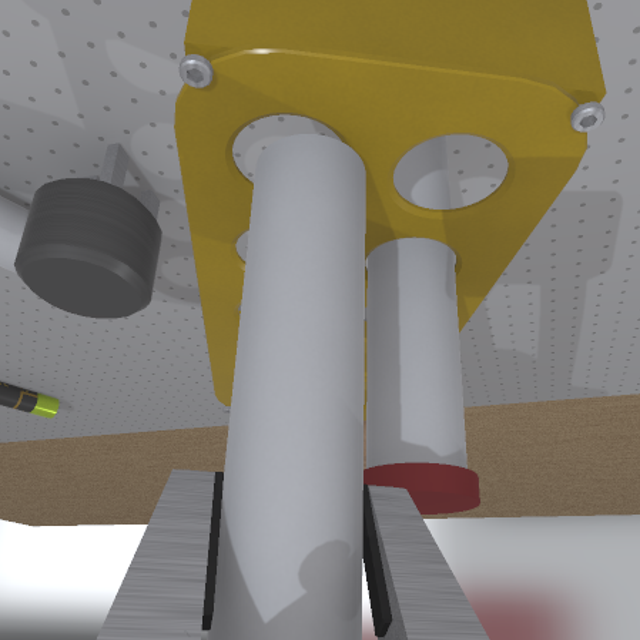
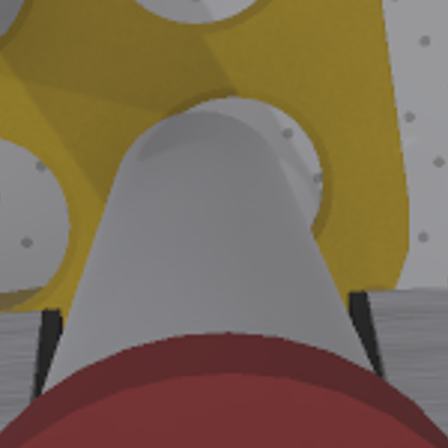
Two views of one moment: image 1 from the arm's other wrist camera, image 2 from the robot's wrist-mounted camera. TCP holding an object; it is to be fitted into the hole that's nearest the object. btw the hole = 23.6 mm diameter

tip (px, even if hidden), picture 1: x=310, y=171
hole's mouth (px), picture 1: x=289, y=163
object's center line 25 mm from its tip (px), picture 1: x=304, y=276
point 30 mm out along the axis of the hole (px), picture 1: x=280, y=290
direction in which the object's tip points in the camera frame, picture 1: [0.04, -0.91, 0.40]
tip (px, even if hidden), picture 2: x=200, y=196
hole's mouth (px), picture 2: x=233, y=187
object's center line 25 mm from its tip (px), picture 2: x=202, y=238
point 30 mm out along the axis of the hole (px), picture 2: x=243, y=238
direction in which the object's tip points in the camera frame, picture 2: [-0.06, -0.08, 0.99]
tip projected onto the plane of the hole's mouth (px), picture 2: x=200, y=193
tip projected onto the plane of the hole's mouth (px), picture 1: x=311, y=164
